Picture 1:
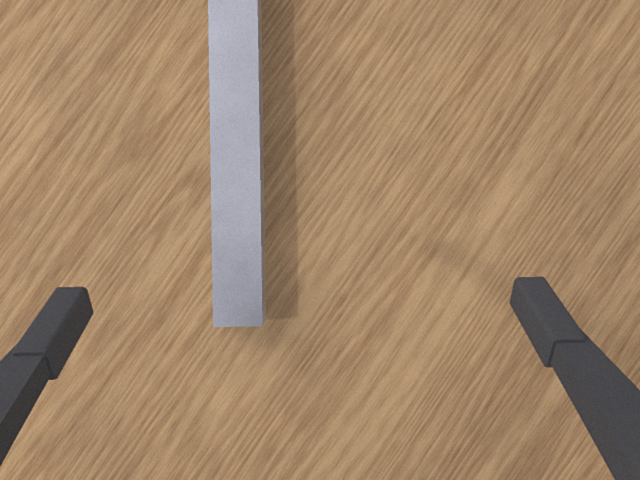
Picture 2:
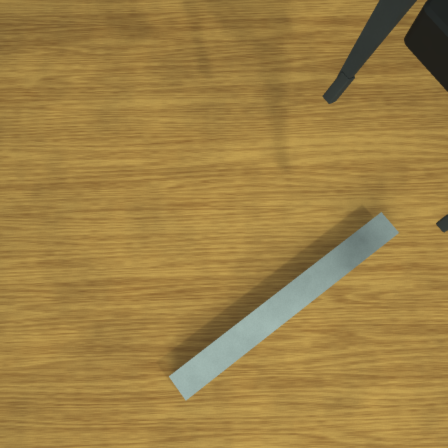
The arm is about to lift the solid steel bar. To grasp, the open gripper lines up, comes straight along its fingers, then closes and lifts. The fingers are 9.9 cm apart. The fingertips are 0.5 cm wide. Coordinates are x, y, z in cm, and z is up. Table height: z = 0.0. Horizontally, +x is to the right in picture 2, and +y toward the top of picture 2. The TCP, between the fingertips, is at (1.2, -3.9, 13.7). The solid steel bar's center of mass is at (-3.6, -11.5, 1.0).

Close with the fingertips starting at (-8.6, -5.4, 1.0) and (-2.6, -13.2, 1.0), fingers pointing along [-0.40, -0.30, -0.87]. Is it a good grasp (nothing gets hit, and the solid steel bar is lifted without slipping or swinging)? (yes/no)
yes
